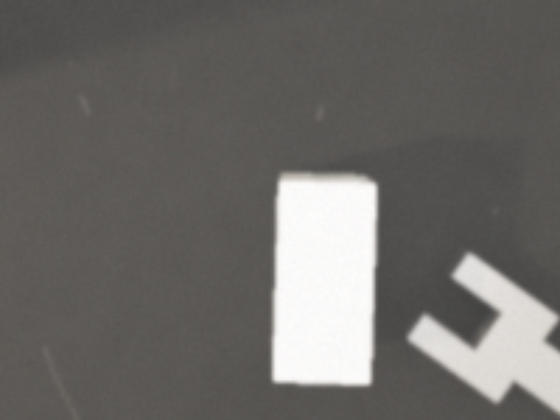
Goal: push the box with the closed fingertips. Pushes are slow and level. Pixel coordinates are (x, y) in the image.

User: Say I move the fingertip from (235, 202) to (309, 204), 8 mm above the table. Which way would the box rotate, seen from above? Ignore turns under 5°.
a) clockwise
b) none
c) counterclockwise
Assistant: a
